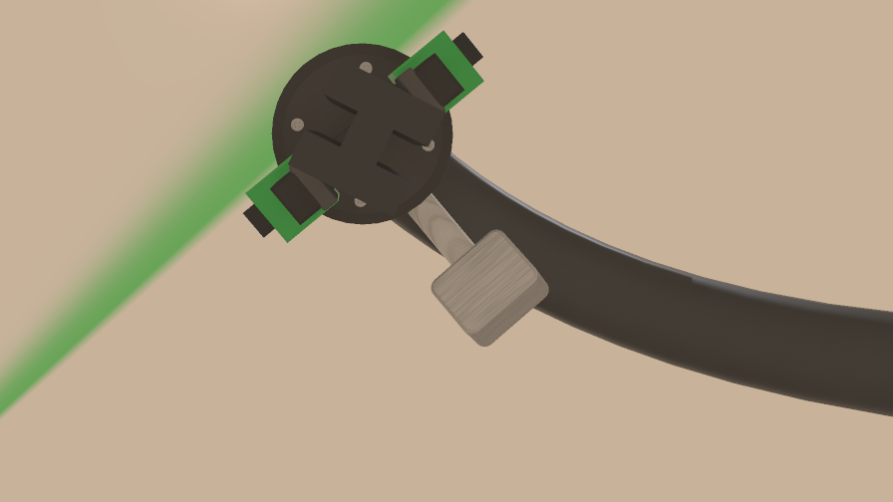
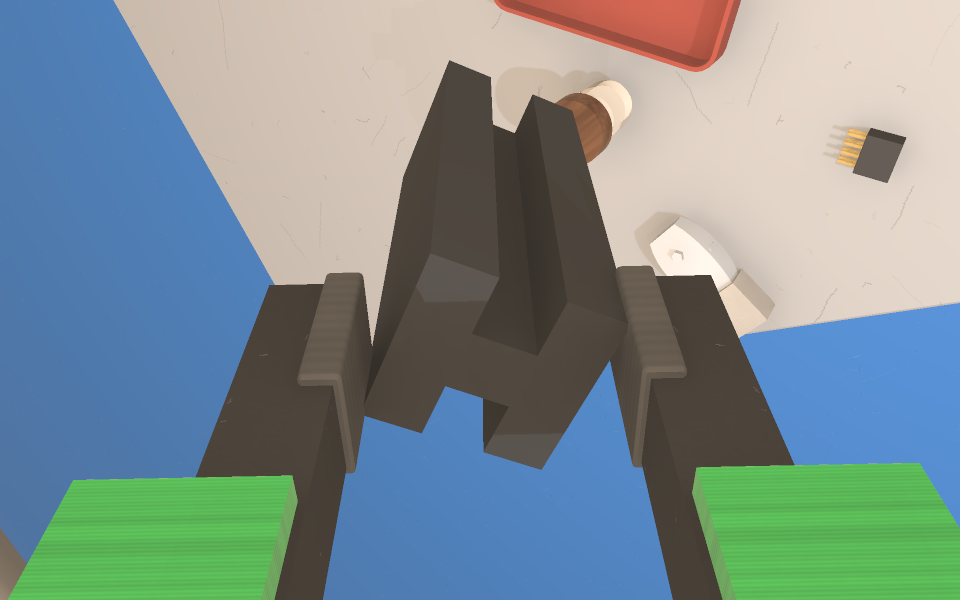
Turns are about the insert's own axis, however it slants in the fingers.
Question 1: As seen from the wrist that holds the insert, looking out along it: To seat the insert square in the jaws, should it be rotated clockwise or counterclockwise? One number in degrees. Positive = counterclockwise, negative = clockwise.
24
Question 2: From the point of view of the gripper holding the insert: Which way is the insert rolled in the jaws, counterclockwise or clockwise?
Clockwise
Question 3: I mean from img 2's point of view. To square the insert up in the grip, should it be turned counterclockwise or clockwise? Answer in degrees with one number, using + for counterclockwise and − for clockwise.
24
